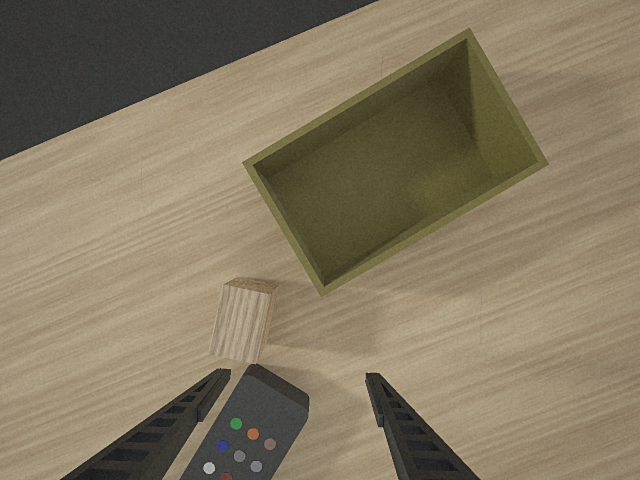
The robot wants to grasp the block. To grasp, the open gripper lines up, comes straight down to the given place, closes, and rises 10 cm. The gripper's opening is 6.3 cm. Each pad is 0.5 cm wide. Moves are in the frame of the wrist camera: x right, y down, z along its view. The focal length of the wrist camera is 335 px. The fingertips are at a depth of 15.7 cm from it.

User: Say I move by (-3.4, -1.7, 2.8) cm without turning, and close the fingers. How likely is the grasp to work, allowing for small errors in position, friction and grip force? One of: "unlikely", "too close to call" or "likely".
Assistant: unlikely

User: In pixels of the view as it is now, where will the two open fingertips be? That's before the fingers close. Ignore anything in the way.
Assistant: (183, 322) and (296, 325)
